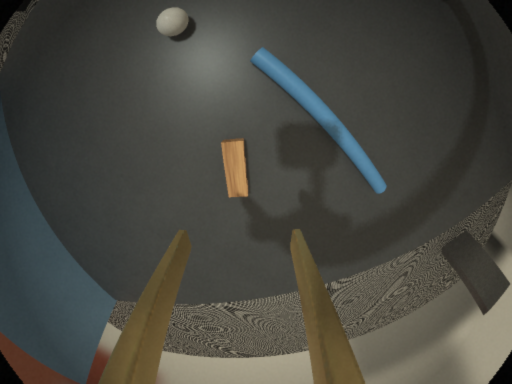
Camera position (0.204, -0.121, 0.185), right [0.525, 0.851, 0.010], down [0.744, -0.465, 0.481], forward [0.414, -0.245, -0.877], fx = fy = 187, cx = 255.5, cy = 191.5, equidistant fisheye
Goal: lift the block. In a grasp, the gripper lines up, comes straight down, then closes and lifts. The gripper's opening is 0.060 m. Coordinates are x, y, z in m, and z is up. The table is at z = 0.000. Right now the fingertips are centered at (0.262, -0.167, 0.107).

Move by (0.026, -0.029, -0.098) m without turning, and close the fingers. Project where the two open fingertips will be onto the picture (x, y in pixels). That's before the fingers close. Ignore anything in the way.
(210, 203) and (263, 203)

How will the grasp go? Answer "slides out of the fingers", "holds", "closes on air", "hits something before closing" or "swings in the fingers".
closes on air

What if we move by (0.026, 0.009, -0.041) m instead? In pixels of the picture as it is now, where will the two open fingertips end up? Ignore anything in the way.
(232, 220) and (306, 218)

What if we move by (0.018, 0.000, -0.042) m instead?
(217, 217) and (292, 216)

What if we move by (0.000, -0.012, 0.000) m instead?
(176, 245) and (272, 246)

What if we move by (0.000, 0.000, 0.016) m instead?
(181, 258) and (295, 258)
